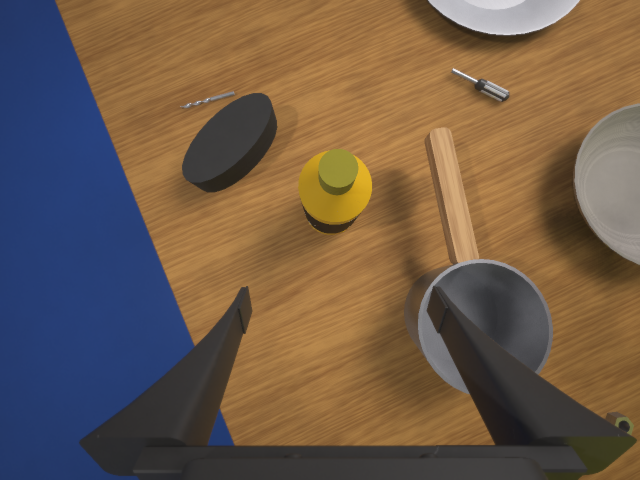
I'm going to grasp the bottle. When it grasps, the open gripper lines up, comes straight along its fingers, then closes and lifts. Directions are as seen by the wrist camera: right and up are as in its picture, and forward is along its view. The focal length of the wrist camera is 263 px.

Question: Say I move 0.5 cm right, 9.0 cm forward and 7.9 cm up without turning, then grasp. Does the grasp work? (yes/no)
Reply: yes

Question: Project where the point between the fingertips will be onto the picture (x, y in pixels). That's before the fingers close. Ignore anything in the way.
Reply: [337, 182]

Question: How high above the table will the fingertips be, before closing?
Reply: 9.5 cm
